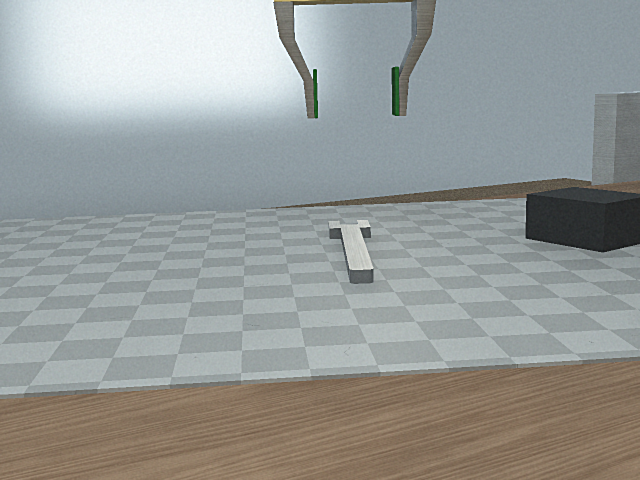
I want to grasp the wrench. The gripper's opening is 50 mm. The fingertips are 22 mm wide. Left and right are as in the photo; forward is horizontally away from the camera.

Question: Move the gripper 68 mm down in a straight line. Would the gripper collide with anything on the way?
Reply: No.
